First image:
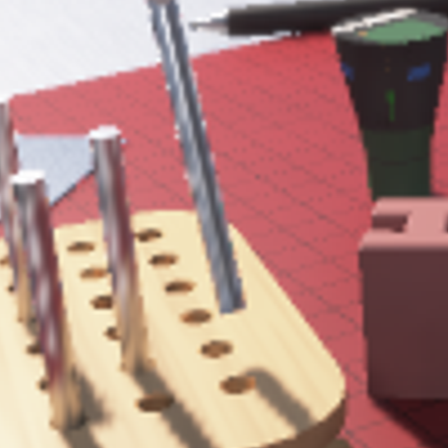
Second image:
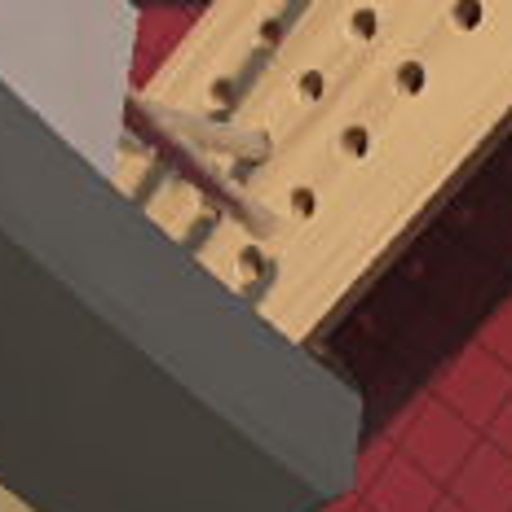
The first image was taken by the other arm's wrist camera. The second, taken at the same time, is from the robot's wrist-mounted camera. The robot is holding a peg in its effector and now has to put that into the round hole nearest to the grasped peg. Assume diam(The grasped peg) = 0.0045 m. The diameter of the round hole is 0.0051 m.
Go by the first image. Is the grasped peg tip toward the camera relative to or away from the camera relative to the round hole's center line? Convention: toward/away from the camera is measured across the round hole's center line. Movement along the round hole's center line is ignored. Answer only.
toward

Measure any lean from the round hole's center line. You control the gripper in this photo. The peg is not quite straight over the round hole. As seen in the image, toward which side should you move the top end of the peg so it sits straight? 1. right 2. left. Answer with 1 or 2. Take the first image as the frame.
1

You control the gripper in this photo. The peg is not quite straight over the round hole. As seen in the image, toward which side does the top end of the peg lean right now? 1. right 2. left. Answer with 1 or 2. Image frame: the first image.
2

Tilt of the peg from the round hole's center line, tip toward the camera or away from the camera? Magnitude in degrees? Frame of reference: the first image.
toward, 17.1°

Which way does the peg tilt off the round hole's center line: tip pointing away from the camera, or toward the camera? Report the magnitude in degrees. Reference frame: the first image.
toward, 17.1°

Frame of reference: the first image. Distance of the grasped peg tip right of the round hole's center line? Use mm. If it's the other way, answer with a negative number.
3

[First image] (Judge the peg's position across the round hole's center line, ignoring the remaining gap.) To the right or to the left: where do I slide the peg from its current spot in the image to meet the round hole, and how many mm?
To the left, 3 mm
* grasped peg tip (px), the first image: (233, 310)
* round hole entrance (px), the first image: (216, 348)
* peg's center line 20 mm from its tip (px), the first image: (203, 183)
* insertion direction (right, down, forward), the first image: [0.07, 0.90, 0.44]
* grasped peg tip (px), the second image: (262, 225)
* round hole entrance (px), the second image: (299, 205)
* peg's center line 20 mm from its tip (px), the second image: (196, 168)
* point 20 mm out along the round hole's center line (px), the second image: (210, 183)
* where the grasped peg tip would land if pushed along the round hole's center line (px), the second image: (295, 232)
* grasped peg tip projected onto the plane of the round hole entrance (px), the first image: (237, 354)
